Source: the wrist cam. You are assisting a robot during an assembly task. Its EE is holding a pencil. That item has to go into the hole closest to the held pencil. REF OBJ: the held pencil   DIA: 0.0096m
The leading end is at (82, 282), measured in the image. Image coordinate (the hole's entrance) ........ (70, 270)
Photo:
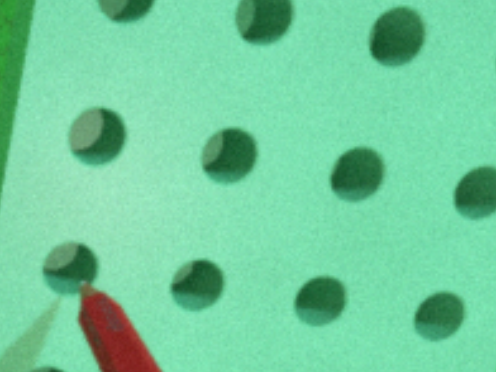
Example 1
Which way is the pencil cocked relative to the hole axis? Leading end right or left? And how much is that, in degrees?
right, 3.7 degrees
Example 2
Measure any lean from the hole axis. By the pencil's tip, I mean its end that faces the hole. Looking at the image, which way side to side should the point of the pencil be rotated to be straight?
Left
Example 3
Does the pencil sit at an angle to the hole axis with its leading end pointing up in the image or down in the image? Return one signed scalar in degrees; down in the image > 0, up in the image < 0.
0.9
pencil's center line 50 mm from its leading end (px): (125, 362)
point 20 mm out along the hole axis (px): (89, 296)
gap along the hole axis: 8.6 mm
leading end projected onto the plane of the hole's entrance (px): (74, 271)
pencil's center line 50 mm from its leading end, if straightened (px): (143, 366)
